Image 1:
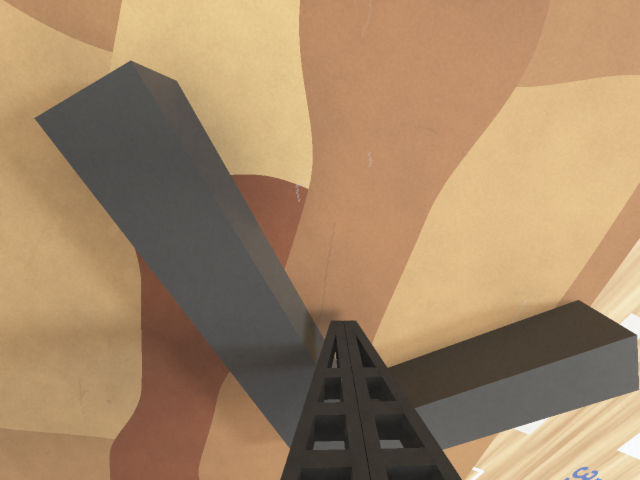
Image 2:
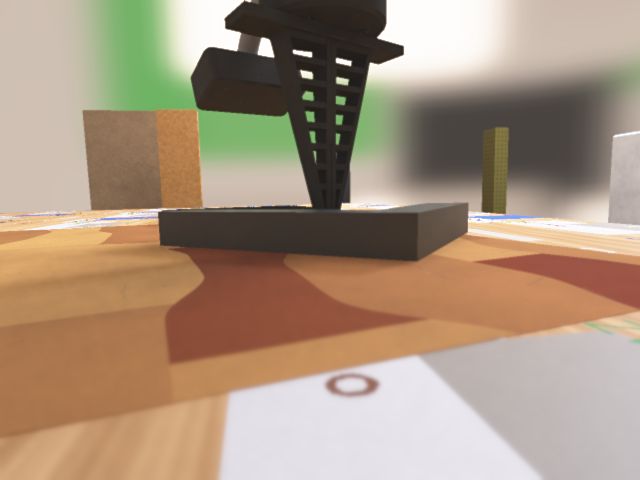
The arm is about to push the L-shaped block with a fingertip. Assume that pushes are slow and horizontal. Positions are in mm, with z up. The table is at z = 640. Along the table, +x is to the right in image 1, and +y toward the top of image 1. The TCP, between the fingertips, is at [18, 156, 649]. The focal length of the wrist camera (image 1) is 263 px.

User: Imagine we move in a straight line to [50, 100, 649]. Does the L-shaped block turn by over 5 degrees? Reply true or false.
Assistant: false
